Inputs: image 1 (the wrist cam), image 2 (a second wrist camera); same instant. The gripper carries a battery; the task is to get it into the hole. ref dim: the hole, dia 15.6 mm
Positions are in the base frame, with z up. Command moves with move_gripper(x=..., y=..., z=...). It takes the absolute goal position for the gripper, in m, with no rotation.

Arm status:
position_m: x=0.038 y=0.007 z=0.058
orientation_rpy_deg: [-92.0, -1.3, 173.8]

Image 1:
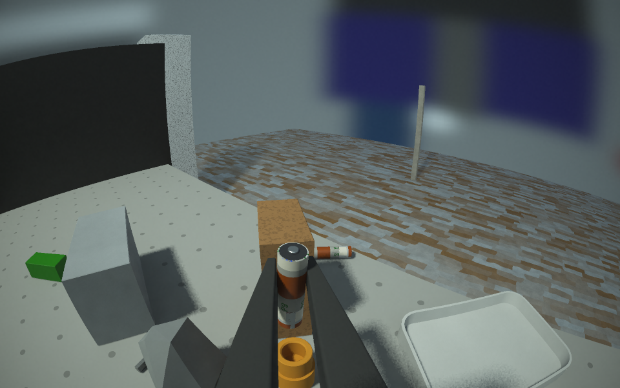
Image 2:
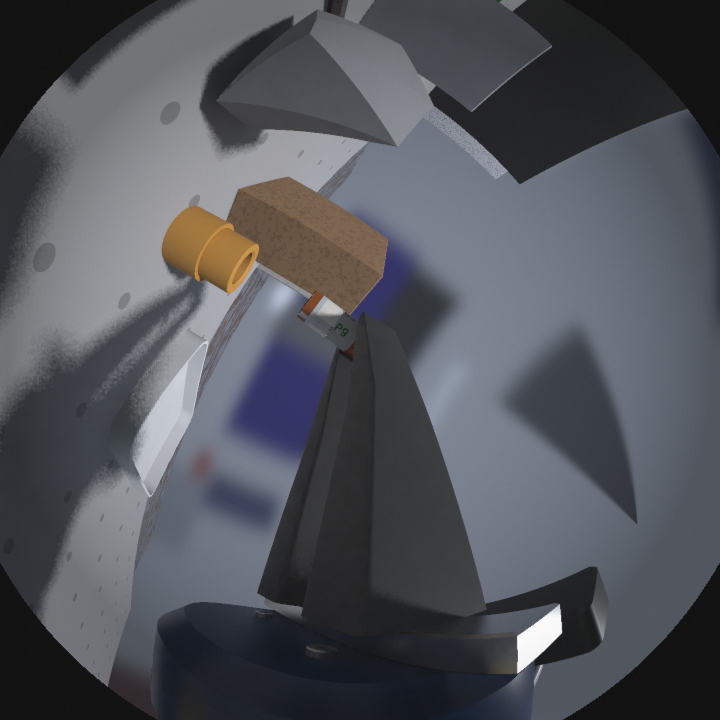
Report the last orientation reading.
[-92.0, -1.3, 173.8]
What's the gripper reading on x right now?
0.038
